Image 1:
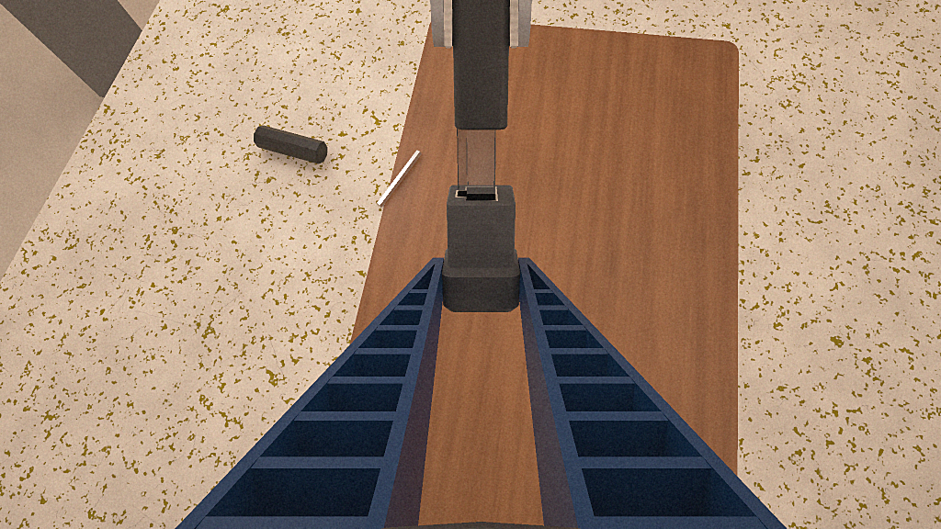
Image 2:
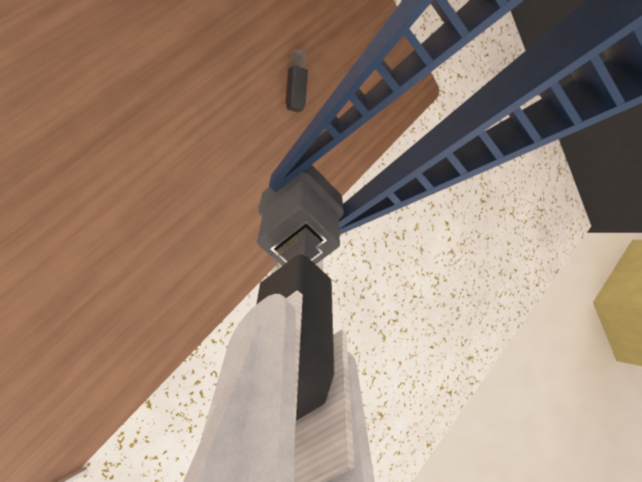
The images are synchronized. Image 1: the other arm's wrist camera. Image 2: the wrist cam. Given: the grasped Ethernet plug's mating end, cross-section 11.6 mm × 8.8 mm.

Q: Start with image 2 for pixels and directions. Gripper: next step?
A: It's lined up and straight, so guide it straight in.
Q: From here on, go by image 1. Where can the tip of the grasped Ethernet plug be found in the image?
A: [481, 187]
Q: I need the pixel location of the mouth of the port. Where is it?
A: [481, 193]
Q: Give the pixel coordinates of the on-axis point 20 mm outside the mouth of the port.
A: [481, 108]
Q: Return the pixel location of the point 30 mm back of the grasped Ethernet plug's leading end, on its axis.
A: [481, 55]
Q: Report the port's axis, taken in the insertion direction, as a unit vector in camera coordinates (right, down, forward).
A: [0.00, 0.91, 0.40]
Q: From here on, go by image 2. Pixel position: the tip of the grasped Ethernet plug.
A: [298, 247]
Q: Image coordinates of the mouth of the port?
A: [298, 244]
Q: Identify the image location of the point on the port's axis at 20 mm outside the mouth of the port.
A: [294, 292]
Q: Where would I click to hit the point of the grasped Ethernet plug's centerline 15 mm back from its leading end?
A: [295, 282]
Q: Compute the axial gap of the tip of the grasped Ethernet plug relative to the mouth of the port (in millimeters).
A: 1.4 mm
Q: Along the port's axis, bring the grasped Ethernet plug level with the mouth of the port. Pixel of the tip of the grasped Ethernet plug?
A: [298, 244]
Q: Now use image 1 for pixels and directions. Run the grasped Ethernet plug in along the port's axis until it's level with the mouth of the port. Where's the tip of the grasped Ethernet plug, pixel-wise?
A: [481, 193]
